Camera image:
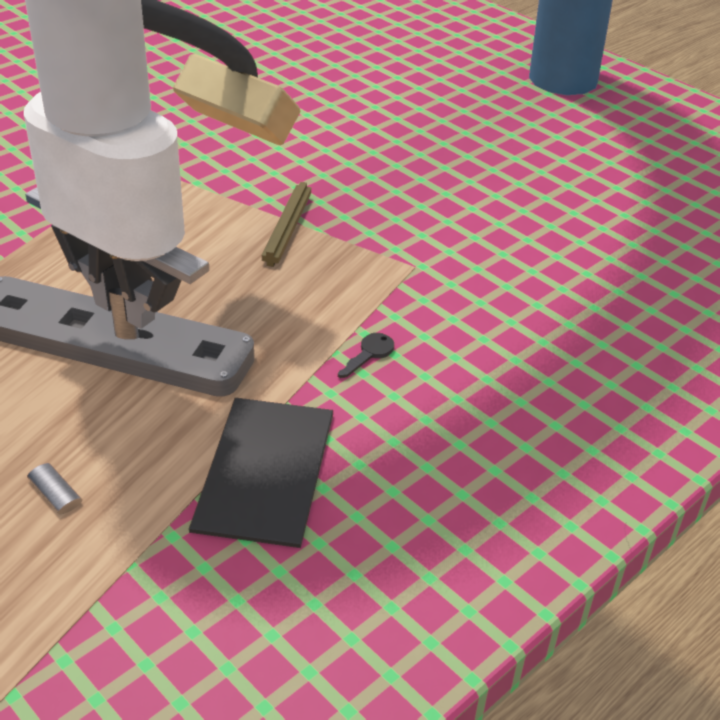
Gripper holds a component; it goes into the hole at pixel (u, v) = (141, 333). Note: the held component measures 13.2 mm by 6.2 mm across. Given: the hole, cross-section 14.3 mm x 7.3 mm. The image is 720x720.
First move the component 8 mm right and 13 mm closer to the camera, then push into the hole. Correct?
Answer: No. That move goes the wrong way. Twist the component 10 degrees clockwise, as seen from its upper end. Shift the component 8 mm right and 13 mm farther from the camera. Then push it straight in.
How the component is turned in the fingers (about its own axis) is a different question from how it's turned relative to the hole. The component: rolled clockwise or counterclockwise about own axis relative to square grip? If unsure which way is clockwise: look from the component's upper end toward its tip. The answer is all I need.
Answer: Counterclockwise
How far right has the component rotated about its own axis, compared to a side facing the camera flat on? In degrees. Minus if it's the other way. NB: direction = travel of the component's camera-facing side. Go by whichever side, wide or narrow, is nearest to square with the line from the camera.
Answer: -22
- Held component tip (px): [126, 335]
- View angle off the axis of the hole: 51 degrees
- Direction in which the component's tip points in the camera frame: [-0.04, 0.75, 0.66]
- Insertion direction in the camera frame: [-0.03, 0.75, 0.66]
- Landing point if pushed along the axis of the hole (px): [129, 350]
